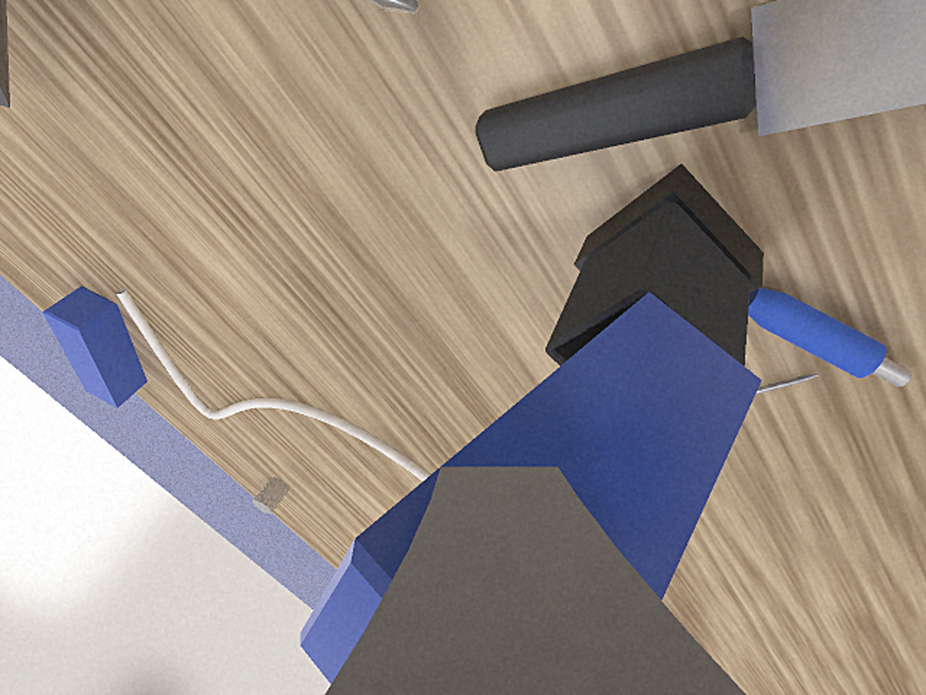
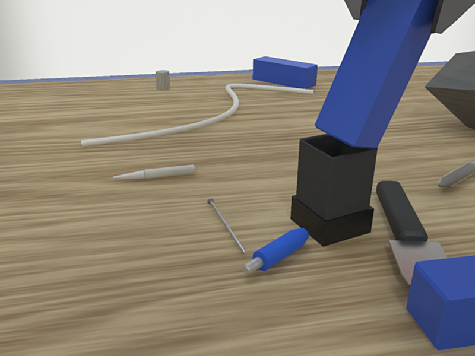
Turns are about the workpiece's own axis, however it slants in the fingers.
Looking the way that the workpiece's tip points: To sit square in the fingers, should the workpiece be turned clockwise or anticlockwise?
Anticlockwise
